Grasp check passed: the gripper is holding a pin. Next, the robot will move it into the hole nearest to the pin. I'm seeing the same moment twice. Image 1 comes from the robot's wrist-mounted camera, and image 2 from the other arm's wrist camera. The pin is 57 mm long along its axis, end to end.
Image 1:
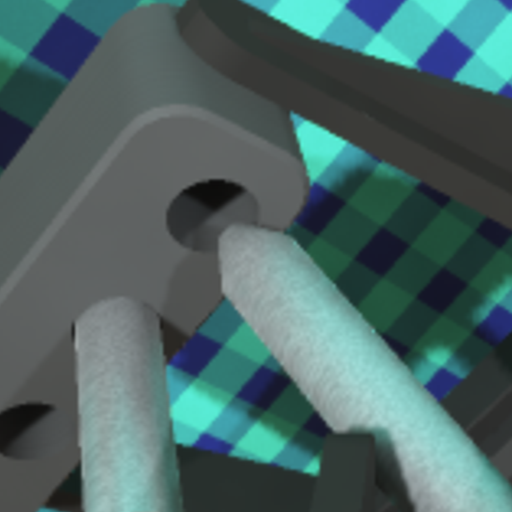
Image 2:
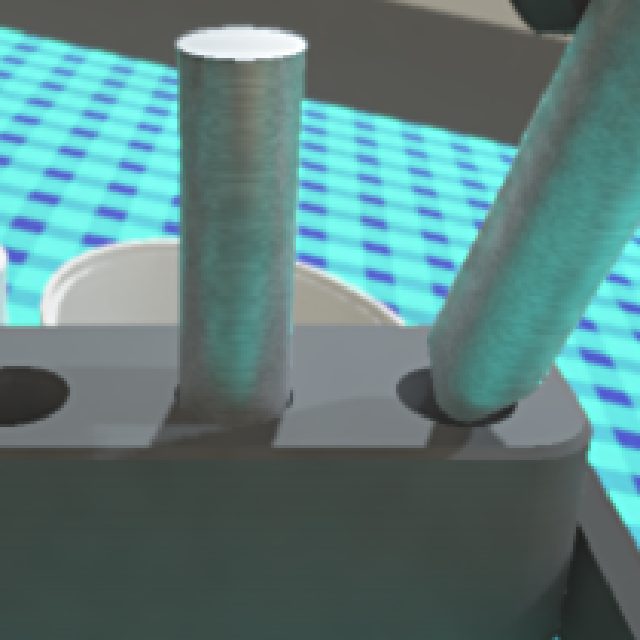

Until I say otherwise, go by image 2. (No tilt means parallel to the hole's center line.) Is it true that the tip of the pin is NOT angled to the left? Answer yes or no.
no
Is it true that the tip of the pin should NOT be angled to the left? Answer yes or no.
yes
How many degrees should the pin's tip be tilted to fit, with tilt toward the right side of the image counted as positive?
15°
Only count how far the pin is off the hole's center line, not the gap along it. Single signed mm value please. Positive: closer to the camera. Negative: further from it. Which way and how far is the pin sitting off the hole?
3.5
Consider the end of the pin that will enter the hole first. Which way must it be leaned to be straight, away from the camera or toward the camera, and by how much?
Toward the camera, 16°
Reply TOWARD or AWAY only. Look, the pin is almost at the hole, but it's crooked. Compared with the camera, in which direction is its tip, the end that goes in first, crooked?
AWAY
